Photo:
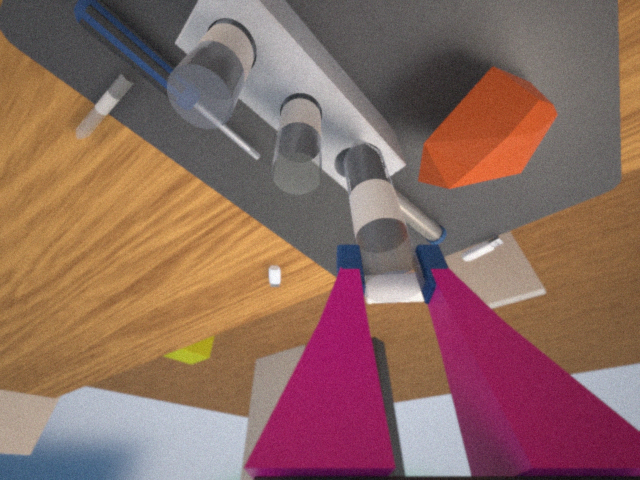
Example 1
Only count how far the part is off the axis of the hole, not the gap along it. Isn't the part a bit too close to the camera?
Yes
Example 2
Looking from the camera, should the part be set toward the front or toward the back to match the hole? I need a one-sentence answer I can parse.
It should be set toward the back.
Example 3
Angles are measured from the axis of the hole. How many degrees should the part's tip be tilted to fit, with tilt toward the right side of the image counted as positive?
2°
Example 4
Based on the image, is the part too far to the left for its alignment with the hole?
No
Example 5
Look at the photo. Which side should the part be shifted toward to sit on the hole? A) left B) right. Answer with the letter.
A
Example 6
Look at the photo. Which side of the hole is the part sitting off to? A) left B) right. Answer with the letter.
B
